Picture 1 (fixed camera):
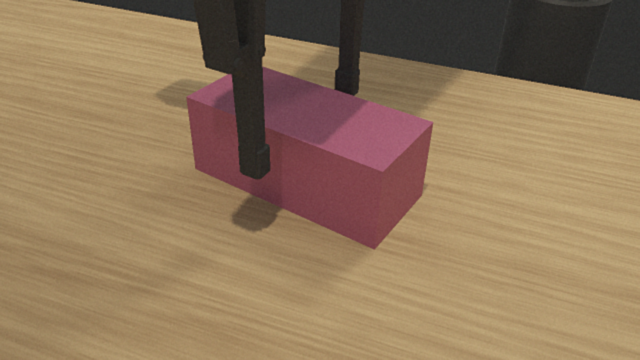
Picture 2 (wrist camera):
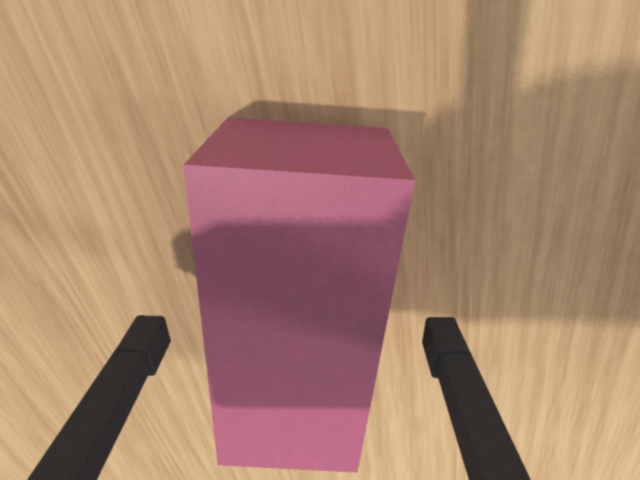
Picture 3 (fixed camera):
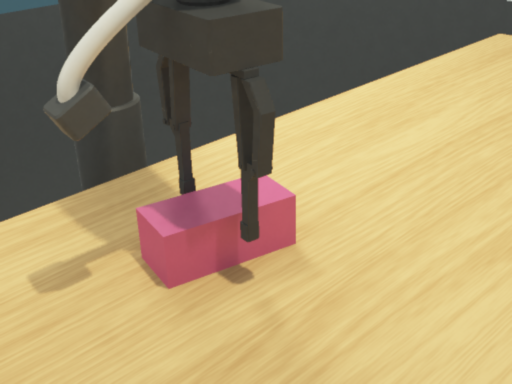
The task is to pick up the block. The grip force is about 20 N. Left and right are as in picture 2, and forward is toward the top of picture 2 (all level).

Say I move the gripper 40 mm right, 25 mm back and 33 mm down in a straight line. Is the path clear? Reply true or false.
false
